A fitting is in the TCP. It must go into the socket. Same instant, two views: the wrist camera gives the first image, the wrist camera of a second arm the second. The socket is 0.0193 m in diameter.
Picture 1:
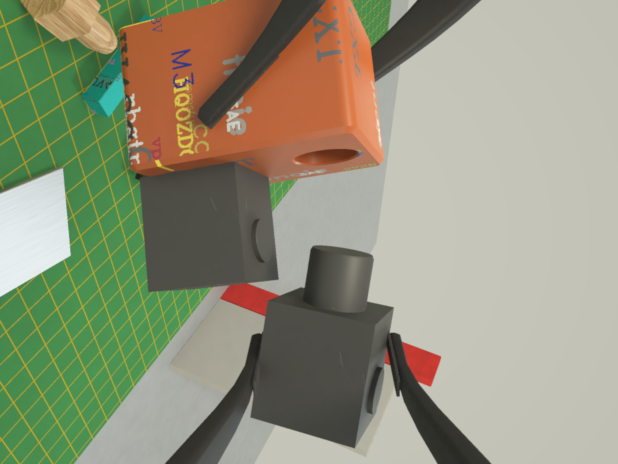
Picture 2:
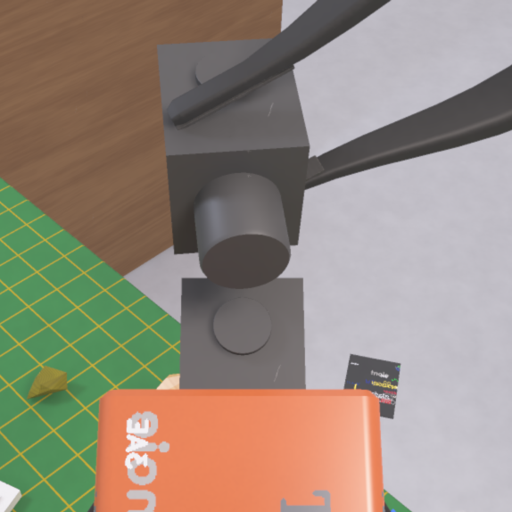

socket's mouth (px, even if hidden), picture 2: (243, 402)
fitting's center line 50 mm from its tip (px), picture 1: (316, 413)
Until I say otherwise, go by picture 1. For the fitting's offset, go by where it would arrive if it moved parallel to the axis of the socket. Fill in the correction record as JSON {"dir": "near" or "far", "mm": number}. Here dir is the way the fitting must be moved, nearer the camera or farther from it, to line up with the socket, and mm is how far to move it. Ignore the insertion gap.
{"dir": "far", "mm": 1.1}
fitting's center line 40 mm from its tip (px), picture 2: (226, 127)
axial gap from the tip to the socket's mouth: 28.6 mm
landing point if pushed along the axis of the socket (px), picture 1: (332, 156)
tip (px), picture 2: (245, 262)
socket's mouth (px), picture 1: (325, 157)
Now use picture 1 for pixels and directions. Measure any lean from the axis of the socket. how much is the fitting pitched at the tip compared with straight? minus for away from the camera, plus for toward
+10°
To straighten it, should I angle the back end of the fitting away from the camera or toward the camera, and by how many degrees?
Toward the camera, 10 degrees
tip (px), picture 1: (342, 250)
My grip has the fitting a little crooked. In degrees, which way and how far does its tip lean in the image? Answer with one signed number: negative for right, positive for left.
-15°
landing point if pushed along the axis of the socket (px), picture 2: (246, 400)
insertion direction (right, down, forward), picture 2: [0.00, 0.96, -0.28]
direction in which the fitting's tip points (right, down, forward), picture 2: [0.11, 0.83, -0.55]
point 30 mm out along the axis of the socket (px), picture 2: (242, 259)
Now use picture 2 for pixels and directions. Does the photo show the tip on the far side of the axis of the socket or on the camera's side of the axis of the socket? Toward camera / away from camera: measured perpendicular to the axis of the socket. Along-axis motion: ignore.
camera's side
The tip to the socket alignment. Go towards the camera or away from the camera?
away
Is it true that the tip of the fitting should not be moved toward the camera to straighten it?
Yes
